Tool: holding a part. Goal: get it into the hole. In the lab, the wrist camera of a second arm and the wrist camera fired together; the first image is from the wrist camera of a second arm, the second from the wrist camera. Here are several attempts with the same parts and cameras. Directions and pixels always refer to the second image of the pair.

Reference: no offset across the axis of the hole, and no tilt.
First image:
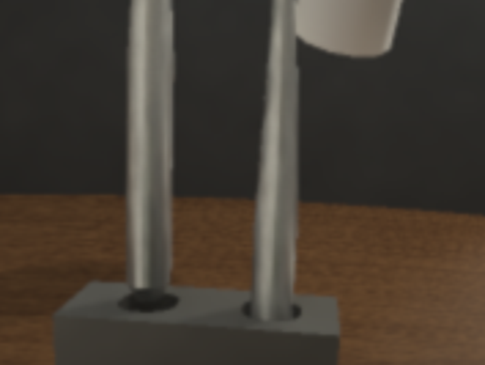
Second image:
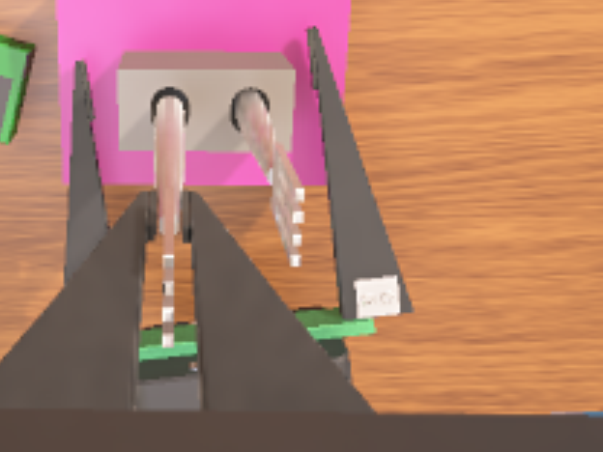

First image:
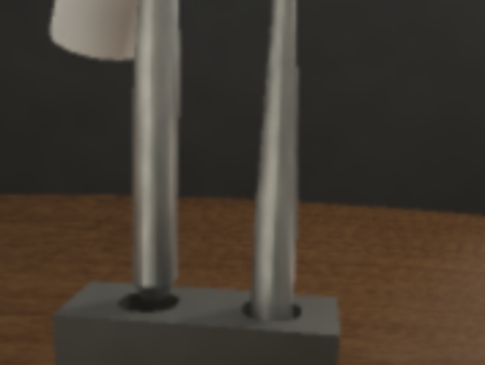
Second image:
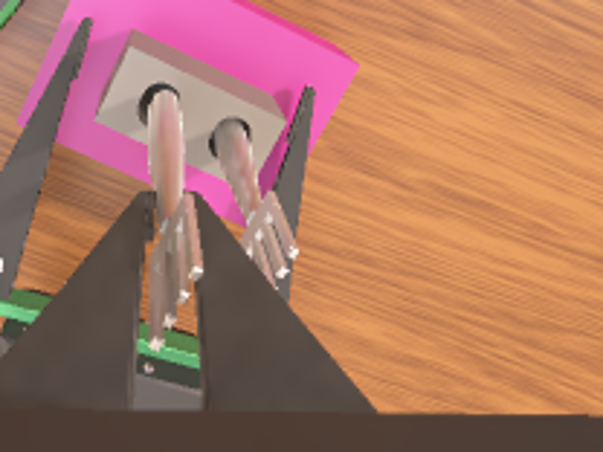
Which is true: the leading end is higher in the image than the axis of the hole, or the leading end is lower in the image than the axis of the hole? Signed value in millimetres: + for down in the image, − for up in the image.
-1

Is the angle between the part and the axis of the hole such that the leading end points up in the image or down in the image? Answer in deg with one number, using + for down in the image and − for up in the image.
0

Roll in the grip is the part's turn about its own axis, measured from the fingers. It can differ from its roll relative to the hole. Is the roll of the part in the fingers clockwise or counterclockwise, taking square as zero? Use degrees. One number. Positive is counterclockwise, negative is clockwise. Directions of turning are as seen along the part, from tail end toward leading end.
-26

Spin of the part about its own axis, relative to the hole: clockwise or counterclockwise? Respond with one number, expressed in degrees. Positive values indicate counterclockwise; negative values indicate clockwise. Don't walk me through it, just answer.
0

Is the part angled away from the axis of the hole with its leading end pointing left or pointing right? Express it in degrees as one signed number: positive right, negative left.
0

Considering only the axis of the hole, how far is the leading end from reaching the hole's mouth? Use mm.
1 mm

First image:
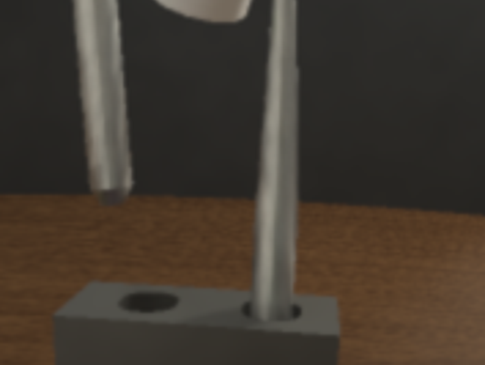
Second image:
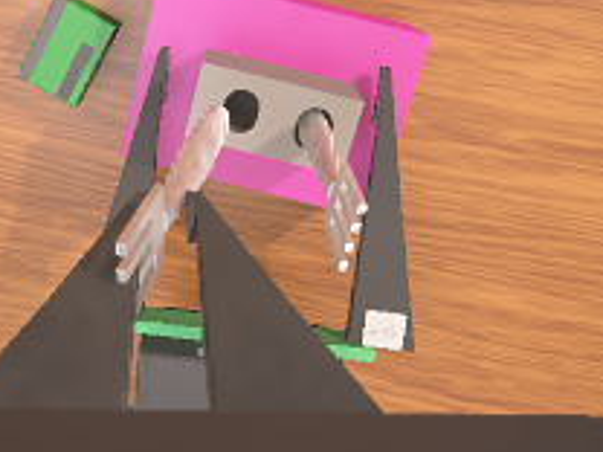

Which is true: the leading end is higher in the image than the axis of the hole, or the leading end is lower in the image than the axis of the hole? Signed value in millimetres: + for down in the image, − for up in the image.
-2

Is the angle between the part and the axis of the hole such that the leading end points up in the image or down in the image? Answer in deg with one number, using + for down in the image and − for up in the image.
1

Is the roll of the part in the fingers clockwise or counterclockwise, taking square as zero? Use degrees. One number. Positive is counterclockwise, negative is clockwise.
0

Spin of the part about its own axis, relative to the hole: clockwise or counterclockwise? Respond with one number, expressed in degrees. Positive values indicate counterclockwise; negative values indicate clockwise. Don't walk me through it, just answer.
13

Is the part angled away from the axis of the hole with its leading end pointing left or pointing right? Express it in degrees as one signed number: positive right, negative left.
5

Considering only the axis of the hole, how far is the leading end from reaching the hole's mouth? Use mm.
23 mm
